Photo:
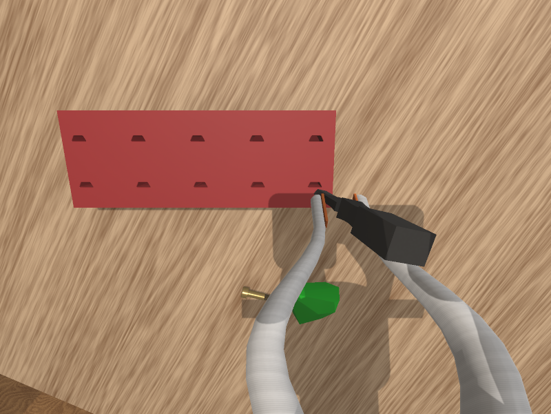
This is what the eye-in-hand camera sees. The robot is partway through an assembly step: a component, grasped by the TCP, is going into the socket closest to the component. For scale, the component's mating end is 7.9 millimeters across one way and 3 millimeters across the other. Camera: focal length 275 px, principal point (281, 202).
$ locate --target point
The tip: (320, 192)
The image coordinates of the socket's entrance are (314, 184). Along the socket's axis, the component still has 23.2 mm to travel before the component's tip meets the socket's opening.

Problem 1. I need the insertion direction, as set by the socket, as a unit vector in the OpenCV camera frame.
[0.00, -0.23, 0.97]

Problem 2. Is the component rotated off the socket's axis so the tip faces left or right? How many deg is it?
Left, 12 deg

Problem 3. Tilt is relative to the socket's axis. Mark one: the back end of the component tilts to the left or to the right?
right

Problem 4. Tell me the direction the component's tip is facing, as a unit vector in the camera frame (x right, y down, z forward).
[-0.20, -0.24, 0.95]

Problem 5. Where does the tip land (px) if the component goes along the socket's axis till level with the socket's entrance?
(314, 184)

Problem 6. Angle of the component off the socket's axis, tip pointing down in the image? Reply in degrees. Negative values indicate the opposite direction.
-1

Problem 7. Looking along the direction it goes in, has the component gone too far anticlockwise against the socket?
No

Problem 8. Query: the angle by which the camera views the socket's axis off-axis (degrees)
12 deg

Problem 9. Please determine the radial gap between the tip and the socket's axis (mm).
0.0 mm
